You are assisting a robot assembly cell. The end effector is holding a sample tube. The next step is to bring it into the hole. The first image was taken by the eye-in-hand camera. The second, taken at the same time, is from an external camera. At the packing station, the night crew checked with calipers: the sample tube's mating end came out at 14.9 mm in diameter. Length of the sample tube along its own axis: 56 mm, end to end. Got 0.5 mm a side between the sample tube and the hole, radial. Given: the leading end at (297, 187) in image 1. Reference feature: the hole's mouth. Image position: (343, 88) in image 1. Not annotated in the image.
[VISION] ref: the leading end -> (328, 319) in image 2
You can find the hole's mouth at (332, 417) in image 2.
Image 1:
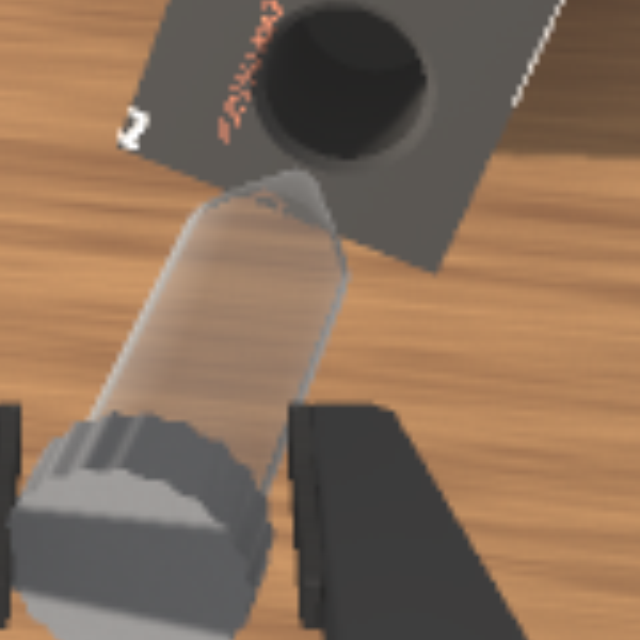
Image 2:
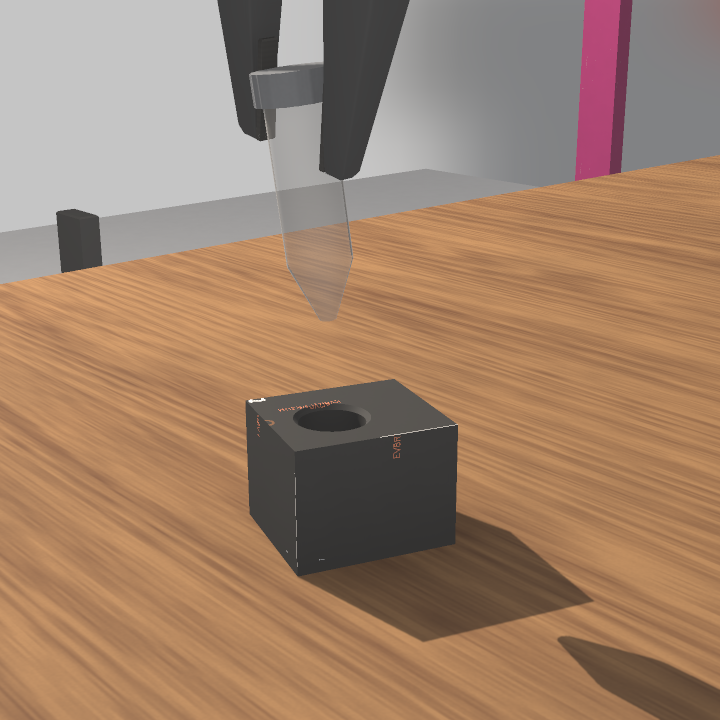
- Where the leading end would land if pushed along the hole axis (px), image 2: (329, 416)
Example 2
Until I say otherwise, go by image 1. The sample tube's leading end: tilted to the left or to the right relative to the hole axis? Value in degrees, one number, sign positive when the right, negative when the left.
+2
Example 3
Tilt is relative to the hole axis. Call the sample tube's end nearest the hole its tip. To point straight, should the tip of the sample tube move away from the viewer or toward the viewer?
away
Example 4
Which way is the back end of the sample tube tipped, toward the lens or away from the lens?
Away from the lens
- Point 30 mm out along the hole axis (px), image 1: (297, 220)
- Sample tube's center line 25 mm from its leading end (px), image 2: (312, 210)
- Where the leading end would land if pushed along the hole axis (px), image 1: (333, 87)
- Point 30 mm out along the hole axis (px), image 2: (330, 291)
